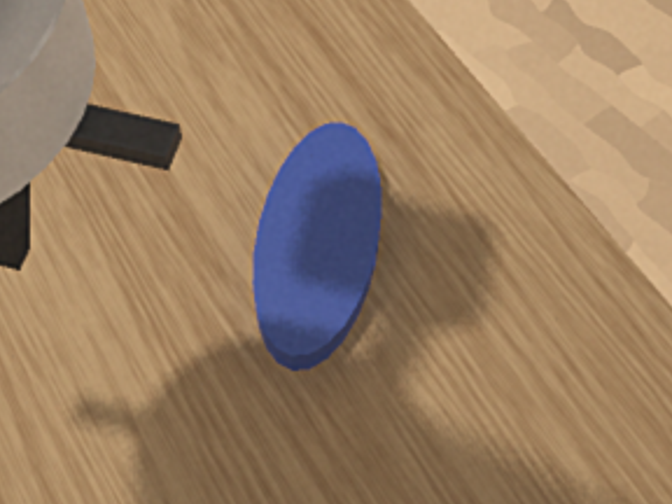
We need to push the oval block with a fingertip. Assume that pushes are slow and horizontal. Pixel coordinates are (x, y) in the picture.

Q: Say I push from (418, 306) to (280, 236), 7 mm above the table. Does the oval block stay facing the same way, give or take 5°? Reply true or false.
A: false
